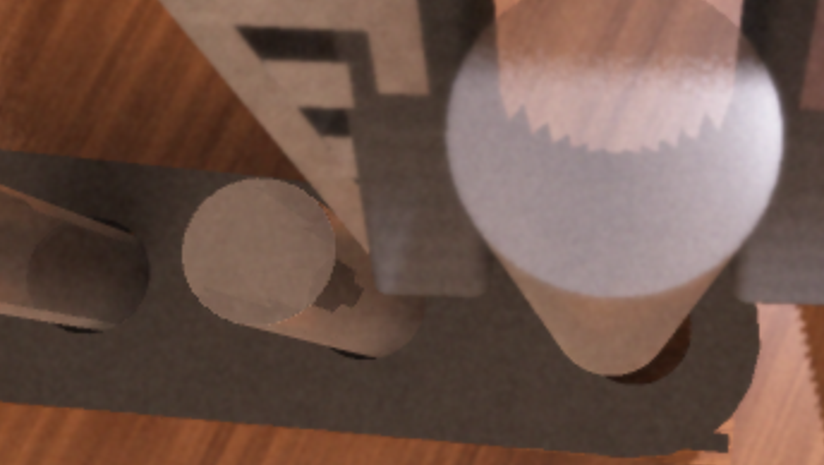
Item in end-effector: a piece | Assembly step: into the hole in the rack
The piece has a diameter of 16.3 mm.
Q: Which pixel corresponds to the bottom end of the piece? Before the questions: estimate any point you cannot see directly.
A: (611, 316)
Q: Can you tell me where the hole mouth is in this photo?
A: (635, 328)
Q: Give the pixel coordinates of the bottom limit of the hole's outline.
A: (634, 385)
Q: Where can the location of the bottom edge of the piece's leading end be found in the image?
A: (611, 369)
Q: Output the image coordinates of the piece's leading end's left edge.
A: (558, 316)
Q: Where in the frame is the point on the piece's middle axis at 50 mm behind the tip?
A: (613, 262)
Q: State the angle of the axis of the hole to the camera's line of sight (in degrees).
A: 5.0°
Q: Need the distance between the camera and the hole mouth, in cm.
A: 16.8 cm
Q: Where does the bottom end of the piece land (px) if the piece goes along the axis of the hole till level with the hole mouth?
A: (611, 330)
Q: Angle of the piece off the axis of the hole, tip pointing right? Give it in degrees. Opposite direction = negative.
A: 0.0
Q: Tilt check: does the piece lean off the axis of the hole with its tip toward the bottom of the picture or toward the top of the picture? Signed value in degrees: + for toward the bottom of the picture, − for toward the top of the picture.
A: +0.1
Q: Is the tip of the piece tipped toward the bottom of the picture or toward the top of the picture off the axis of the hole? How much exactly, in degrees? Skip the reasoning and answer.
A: down, 0.1°
